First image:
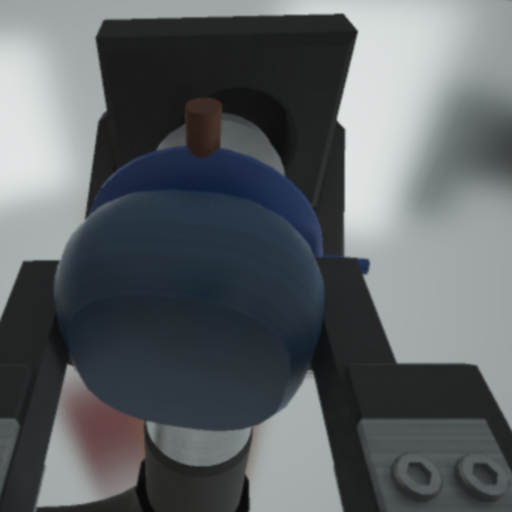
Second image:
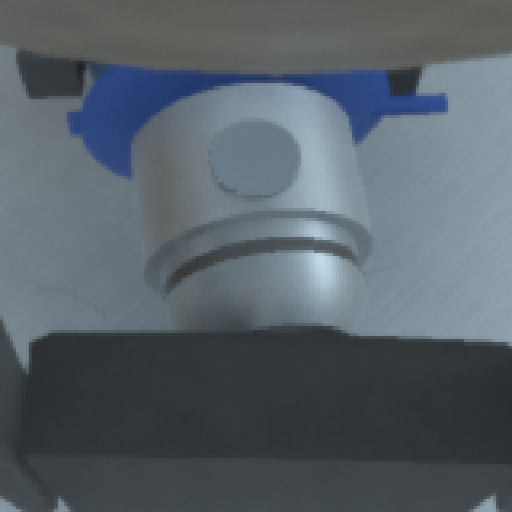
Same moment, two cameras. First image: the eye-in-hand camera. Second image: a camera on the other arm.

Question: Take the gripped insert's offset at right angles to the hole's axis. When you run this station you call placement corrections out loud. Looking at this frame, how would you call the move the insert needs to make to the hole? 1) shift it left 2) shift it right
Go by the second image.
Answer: 2
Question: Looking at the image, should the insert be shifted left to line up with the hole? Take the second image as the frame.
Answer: No
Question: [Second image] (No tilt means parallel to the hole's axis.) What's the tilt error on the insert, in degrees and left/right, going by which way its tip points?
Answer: 9° right
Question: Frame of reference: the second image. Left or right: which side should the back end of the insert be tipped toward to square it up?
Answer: Right
